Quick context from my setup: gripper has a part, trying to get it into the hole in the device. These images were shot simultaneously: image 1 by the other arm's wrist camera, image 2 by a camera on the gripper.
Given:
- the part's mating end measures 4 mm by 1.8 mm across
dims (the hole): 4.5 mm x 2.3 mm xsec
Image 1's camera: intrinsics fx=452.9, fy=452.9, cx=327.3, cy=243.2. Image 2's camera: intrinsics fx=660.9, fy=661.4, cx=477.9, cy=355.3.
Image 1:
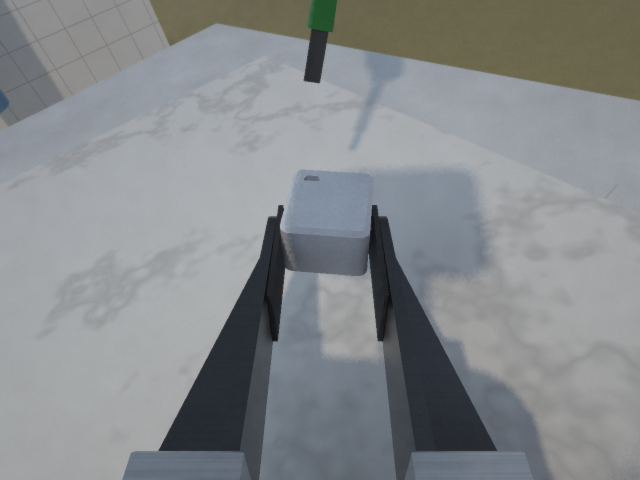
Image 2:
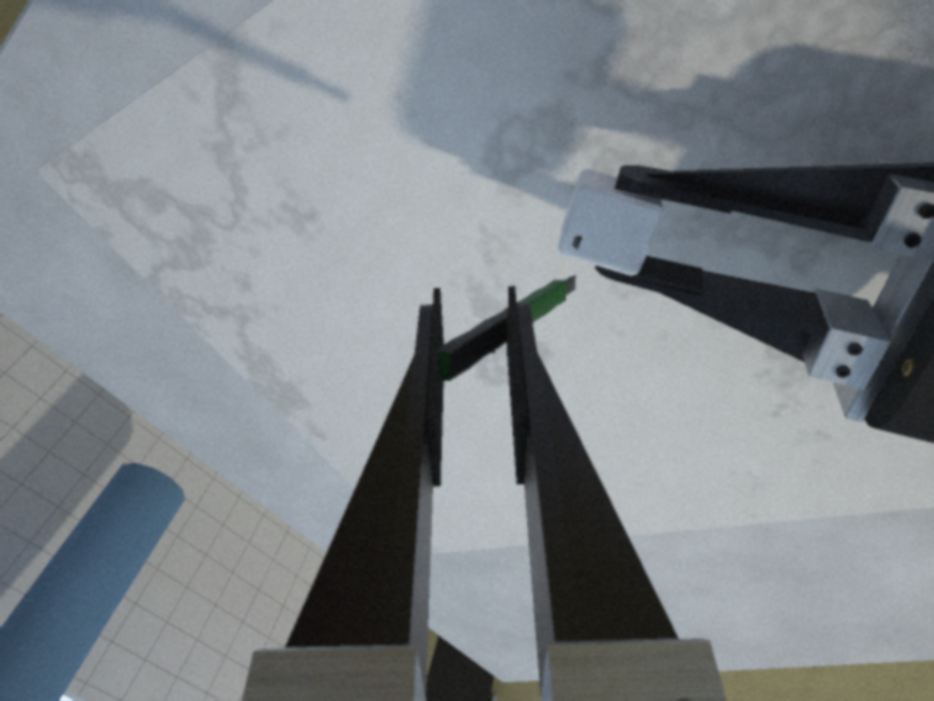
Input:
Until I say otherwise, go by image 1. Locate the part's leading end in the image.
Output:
(311,81)
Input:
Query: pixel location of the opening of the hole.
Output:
(312,178)
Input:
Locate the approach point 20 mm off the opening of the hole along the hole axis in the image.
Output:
(309,114)
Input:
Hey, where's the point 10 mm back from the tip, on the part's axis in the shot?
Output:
(318,35)
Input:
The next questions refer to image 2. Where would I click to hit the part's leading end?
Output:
(572,282)
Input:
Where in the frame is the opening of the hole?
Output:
(576,242)
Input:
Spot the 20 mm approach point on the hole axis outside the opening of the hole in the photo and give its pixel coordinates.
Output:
(573,270)
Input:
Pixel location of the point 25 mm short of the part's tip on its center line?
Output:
(541,302)
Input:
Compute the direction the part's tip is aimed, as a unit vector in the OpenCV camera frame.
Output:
[0.42, -0.29, 0.86]
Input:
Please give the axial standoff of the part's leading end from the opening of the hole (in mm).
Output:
28.7
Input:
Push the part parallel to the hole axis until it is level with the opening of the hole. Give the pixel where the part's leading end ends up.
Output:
(577,239)
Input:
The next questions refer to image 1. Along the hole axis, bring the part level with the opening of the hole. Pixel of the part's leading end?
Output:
(314,178)
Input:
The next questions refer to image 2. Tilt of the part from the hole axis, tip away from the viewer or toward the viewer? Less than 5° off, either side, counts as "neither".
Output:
away
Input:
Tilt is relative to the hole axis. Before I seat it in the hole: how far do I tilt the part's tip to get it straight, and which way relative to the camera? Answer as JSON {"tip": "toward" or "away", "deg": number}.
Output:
{"tip": "toward", "deg": 13}
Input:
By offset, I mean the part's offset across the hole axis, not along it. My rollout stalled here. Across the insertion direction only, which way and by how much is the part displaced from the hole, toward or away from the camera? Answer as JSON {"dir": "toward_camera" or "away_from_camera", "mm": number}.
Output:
{"dir": "toward_camera", "mm": 0.8}
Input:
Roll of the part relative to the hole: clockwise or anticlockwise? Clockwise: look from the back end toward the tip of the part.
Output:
anticlockwise
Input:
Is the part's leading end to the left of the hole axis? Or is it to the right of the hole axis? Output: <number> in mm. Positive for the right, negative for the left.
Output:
+0.2
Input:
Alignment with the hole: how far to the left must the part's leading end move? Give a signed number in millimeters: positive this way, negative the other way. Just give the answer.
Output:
+0.2
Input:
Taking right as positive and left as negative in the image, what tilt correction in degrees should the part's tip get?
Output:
-16°
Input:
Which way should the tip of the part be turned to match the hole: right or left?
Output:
Left
